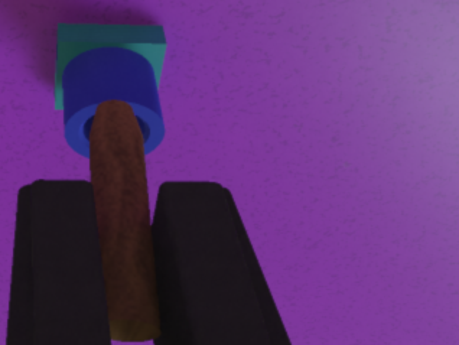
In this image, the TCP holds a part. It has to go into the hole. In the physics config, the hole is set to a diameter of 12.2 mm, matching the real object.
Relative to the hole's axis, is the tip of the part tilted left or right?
Right
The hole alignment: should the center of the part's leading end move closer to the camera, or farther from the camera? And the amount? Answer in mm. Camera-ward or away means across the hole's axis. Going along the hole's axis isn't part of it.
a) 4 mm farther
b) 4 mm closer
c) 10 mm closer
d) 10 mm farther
d
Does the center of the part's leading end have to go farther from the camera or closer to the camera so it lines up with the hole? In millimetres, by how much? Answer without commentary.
10 mm farther
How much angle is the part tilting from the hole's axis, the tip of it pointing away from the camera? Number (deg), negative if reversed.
-5
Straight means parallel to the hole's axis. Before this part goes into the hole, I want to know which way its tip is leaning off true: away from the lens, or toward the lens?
Toward the lens
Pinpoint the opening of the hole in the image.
(114, 133)
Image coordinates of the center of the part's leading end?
(114, 109)
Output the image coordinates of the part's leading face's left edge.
(96, 110)
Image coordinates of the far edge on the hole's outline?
(116, 151)
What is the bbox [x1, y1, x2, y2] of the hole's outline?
[83, 113, 145, 151]
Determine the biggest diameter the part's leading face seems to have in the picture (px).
36
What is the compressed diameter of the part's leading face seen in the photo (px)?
20
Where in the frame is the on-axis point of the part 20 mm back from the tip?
(120, 220)
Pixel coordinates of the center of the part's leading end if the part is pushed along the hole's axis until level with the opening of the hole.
(113, 100)
